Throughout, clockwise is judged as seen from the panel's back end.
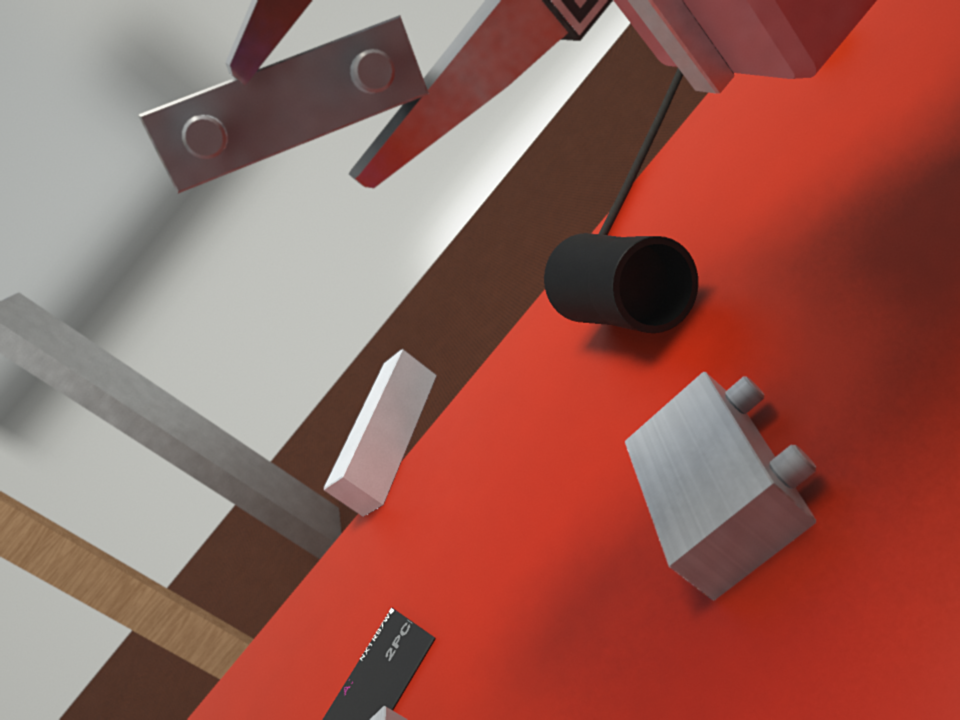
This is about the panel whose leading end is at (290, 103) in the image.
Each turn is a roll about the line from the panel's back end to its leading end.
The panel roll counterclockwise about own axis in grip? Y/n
yes
